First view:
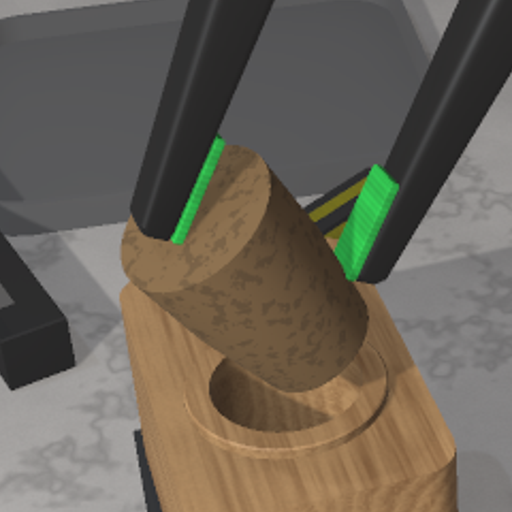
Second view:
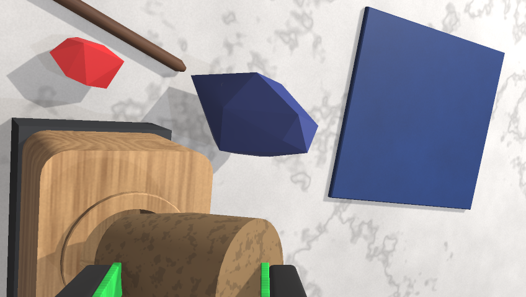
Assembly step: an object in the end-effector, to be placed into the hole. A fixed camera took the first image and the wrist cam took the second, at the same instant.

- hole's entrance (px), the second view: (131, 257)
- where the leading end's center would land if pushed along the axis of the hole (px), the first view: (318, 391)
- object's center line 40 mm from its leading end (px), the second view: (245, 282)

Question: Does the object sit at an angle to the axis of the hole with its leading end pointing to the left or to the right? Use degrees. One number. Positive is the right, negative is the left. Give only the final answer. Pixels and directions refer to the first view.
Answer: 28.0

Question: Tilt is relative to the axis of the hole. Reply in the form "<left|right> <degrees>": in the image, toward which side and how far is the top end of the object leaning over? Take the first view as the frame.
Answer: left 28.0
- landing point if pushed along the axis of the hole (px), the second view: (115, 242)

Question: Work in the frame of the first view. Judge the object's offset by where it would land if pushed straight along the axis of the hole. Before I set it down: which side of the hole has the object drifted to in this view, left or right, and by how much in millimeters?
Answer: Right, 6.4 millimeters
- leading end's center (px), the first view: (313, 338)

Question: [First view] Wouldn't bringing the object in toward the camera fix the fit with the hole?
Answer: No

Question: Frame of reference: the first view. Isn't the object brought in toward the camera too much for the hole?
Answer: Yes
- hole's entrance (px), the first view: (285, 381)
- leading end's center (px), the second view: (127, 257)
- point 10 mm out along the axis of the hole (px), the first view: (281, 343)

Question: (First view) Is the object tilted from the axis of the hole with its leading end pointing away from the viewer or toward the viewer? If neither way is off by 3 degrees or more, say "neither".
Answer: away

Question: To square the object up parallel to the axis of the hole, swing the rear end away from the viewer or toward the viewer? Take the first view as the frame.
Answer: away
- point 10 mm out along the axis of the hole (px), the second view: (141, 268)
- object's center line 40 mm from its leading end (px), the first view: (201, 224)

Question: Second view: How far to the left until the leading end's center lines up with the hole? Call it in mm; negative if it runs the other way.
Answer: -4.9

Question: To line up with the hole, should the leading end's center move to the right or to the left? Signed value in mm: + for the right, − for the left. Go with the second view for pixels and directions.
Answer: 4.9
